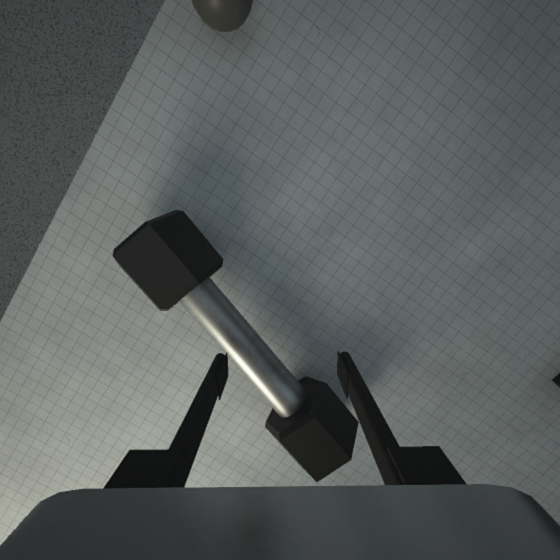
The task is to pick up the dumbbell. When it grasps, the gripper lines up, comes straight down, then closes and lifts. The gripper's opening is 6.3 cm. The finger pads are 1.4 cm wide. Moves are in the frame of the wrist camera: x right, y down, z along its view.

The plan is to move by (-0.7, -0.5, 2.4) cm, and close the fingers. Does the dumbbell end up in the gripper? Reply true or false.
false

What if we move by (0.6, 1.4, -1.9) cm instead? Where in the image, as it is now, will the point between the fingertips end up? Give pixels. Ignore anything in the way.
(294, 401)

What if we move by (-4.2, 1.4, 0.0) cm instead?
(209, 388)

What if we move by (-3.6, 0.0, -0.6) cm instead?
(218, 366)
